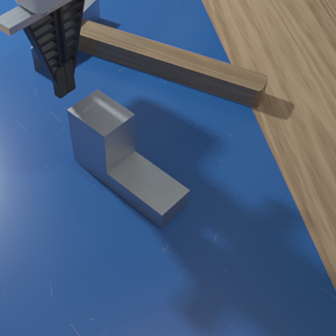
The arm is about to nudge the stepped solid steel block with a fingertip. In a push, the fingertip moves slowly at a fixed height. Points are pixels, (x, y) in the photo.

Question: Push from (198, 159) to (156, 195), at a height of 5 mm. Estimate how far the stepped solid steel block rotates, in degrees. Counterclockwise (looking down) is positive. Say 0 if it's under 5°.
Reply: -23
